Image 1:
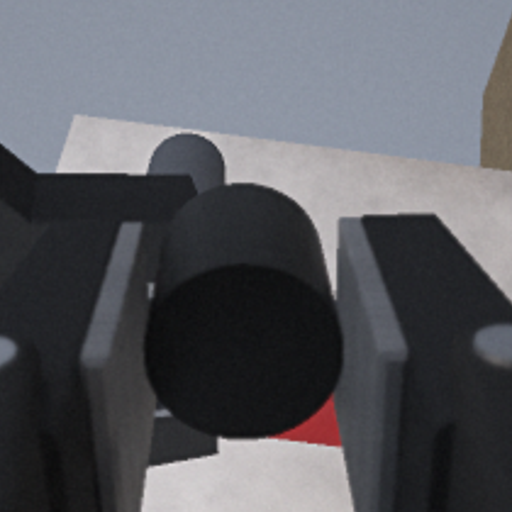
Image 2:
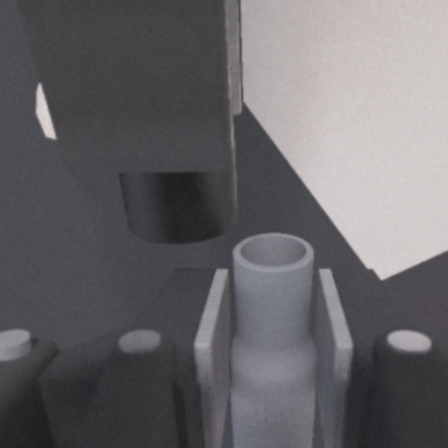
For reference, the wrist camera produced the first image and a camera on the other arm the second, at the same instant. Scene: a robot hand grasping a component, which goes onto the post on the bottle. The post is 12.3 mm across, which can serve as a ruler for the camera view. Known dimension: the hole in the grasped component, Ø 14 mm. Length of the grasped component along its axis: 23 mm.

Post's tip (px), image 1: (156, 375)
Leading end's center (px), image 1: (241, 259)
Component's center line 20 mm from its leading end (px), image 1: (243, 341)
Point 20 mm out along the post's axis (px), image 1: (141, 473)
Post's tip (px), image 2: (273, 250)
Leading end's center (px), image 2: (183, 220)
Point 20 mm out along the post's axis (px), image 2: (273, 110)
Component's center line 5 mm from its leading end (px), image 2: (180, 192)
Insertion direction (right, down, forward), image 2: [0.02, 0.81, 0.59]
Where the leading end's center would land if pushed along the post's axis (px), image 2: (183, 221)
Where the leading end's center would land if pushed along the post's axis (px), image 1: (241, 259)
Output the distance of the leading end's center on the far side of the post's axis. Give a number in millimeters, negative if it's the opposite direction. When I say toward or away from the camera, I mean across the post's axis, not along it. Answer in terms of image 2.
12.4
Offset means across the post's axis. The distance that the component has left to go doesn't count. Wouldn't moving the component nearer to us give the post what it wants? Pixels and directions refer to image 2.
Yes
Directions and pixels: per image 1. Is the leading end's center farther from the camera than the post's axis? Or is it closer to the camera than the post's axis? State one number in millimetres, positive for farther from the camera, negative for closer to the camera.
-16.5
